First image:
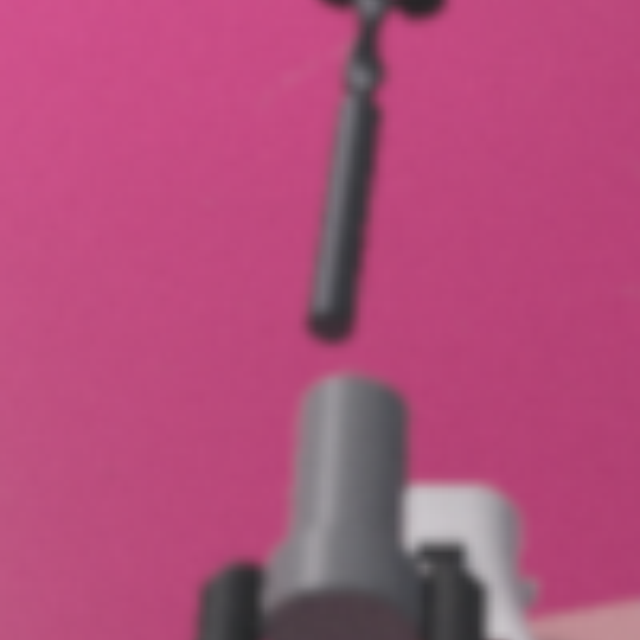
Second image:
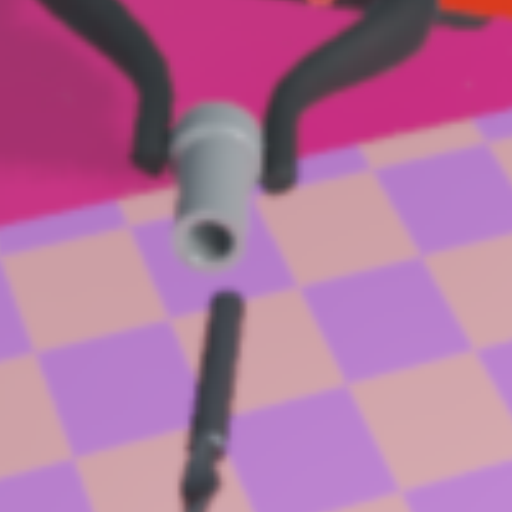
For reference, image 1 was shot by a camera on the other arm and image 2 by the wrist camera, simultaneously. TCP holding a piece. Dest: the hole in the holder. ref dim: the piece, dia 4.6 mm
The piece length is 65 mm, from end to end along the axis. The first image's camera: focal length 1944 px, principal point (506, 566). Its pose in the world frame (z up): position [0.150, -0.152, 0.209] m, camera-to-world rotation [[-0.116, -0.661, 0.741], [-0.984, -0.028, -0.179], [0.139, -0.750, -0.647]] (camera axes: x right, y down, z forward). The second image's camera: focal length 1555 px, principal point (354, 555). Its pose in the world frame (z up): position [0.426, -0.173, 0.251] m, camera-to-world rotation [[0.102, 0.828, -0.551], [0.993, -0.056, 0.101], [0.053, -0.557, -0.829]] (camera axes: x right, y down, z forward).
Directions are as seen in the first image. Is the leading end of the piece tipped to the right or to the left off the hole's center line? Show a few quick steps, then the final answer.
Leading end at (329, 331)
30 mm back along its center line: (361, 105)
If it were straight, that would be at (347, 119)
The difference has a component of 13.3 px to the right
At about 10.19 px/mm, that's 13.3 / 10.19 = 1.3 mm
Its rear end leans asin(1.3 / 30) = 2° that way, so its leading end points to the left
Answer: left
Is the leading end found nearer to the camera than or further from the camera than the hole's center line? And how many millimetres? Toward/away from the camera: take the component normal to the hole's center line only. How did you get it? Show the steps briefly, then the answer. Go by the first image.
The first image: leading end at (329, 331), hole at (355, 414)
The second image: leading end at (227, 302), hole at (208, 242)
Let g be the gap along the axis, d the offset away from the first image's camera, and s the offset to the right in the first image
s ≈ -2.8 mm
In the first image it looks 7.1 mm out along the axis: 0.73 g - 0.69 d - 0.01 s = 7.1
In the second image it looks 6.9 mm out along the axis: 0.57 g + 0.82 d + 0.05 s = 6.9
Solving: g = 10.7 mm, d = 1.1 mm
Answer: further, 1.1 mm
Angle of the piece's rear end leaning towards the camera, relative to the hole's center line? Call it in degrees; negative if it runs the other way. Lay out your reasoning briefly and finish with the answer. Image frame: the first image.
Leading end at (329, 331)
30 mm back along its center line: (361, 105)
If it were straight, that would be at (347, 119)
The difference has a component of 15.6 px nearer to the camera
At about 8.19 px/mm, that's 15.6 / 8.19 = 1.9 mm
Its rear end leans asin(1.9 / 30) = 4° that way, so its leading end points further from the camera
Answer: 4
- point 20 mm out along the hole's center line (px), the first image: (366, 255)
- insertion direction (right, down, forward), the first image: [0.00, 0.78, -0.63]
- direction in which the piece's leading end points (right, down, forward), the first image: [-0.05, 0.81, -0.58]
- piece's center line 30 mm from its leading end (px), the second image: (205, 455)
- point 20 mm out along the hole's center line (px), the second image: (201, 341)
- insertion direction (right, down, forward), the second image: [-0.02, -0.72, 0.69]
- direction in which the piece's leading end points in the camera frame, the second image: [0.02, -0.67, 0.74]
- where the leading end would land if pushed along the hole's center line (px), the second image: (230, 251)
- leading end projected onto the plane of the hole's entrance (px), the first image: (322, 420)
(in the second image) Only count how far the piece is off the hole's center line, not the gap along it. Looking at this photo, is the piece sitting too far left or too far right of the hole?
It's sitting too far right.
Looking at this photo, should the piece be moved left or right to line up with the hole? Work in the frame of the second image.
It should be moved left.
